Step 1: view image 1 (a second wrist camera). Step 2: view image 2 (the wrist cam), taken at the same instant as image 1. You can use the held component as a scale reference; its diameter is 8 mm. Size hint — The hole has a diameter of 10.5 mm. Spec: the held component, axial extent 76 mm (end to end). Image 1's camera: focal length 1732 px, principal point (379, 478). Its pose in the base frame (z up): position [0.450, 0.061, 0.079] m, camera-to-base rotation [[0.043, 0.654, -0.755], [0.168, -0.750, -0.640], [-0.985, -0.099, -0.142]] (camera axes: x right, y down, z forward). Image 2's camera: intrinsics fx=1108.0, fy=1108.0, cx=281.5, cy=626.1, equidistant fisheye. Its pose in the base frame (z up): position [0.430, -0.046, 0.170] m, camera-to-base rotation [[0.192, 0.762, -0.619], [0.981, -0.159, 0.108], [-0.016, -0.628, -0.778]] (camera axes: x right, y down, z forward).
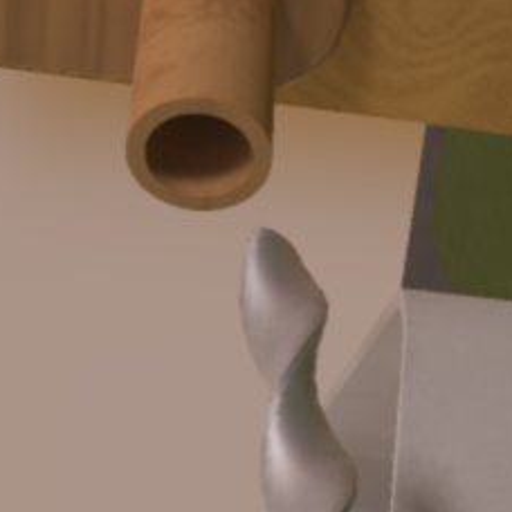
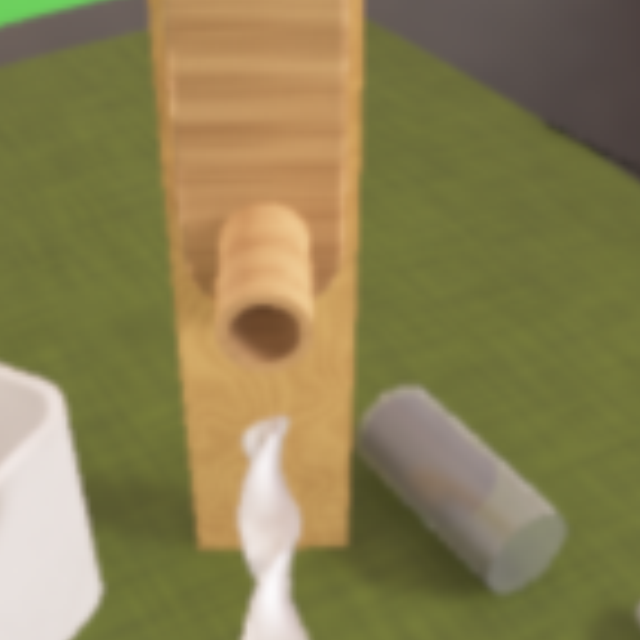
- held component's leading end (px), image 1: (277, 254)
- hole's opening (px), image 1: (199, 156)
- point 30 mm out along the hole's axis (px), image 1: (180, 387)
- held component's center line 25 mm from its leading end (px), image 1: (306, 458)
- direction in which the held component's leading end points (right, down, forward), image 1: [-0.14, -0.76, 0.63]
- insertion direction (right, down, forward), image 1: [-0.01, -0.78, 0.63]
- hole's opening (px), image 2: (264, 334)
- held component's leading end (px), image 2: (265, 431)
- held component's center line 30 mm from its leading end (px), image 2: (275, 611)
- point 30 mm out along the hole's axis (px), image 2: (264, 476)
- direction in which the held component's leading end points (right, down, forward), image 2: [-0.05, -0.85, 0.53]
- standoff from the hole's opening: 12.3 mm
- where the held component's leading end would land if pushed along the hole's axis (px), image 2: (265, 377)
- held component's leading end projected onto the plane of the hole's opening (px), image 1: (280, 167)

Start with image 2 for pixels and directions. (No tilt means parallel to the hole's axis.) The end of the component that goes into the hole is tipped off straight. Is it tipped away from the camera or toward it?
toward

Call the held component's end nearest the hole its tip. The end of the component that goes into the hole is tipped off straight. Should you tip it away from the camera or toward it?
away

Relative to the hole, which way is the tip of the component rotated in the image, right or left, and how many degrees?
Left, 2 degrees

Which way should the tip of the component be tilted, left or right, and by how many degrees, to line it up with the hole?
Right, 2 degrees

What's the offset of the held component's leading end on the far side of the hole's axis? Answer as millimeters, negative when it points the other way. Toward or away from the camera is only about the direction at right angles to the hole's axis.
7.9

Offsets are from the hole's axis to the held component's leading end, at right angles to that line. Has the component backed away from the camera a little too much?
Yes
